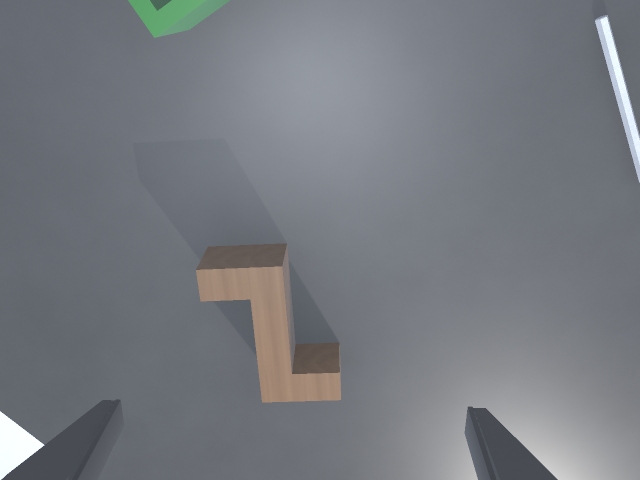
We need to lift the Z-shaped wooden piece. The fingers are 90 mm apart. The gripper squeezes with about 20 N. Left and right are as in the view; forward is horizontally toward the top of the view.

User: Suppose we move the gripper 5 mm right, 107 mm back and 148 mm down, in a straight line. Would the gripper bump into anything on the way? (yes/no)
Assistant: no
